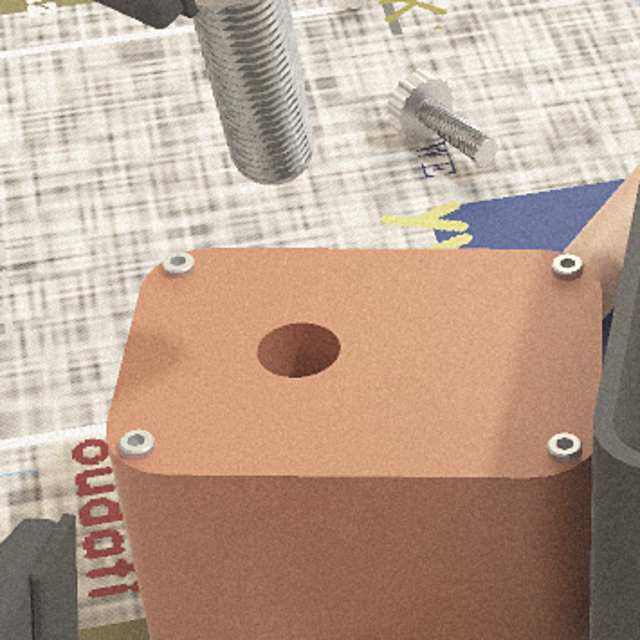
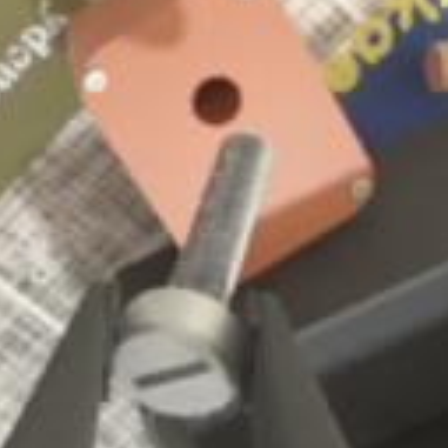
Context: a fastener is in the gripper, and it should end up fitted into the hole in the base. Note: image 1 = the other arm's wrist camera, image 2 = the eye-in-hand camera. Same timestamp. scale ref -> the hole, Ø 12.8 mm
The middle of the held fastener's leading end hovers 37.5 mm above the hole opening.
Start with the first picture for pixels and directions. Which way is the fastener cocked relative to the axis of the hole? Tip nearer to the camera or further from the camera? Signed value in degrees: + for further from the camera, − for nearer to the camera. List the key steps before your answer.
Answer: If it were straight, the fastener would be seen about 55° from end-on
It's seen about 27° from end-on
Its tail end leans 55 - 27 = 28° nearer to the camera, so its tip points further from the camera
Final answer: +28
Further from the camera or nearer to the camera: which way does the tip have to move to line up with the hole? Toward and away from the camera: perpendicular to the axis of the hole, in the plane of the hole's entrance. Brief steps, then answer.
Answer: The first picture: tip at (272, 148), hole at (298, 349)
The second picture: tip at (246, 153), hole at (217, 101)
Let g be the gap along the axis, d the offset away from the first picture's camera, and s the offset to the right in the first picture
s ≈ -0.2 mm
In the first picture it looks 27.9 mm out along the axis: 0.76 g + 0.64 d = 27.9
In the second picture it looks -1.1 mm across the axis (right is positive): 0.99 d + 0.13 s = -1.1
Solving: g = 37.6 mm, d = -1.1 mm
Final answer: further
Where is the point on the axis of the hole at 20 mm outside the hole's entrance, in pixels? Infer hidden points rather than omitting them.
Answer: (285, 244)
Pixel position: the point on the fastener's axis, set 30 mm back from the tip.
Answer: (247, 38)
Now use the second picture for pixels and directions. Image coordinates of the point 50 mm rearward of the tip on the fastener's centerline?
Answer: (193, 308)
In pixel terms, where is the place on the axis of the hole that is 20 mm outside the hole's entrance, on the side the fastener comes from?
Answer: (234, 125)
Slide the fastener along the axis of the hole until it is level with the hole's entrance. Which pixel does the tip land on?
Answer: (213, 103)
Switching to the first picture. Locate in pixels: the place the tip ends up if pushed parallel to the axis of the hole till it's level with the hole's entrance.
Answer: (297, 354)
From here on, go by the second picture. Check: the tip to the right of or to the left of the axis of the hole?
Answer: left
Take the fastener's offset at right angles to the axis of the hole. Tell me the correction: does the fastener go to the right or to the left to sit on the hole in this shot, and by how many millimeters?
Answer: To the right, 0.9 millimeters
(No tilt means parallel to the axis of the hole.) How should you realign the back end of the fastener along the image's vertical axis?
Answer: Tilt it up
